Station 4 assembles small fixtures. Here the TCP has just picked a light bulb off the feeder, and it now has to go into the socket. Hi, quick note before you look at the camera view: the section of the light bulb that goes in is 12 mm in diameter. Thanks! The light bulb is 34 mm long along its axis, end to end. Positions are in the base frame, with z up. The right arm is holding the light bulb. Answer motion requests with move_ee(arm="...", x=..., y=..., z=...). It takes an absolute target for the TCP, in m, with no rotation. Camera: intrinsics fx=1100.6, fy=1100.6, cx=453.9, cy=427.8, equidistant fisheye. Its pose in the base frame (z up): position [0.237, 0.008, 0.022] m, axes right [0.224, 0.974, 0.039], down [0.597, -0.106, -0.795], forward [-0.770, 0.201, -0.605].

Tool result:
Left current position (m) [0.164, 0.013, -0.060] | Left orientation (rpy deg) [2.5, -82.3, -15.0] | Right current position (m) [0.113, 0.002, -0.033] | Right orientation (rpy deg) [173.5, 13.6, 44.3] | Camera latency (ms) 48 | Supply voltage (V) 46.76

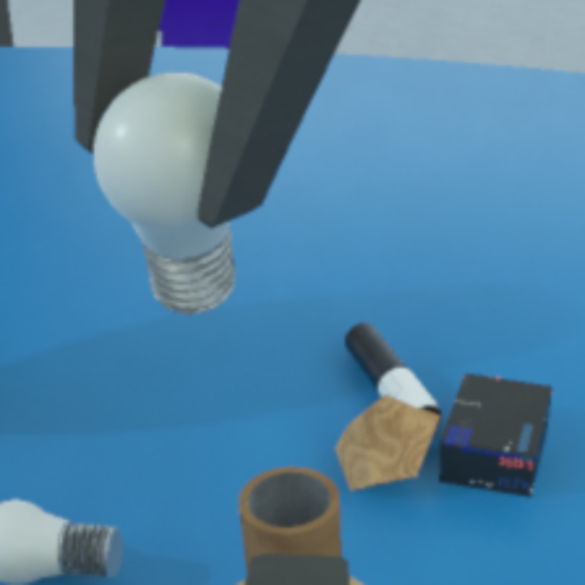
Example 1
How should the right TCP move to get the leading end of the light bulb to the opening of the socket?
move_ee(arm="right", x=0.113, y=0.013, z=-0.074)
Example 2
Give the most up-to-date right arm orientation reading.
[173.5, 13.6, 44.3]
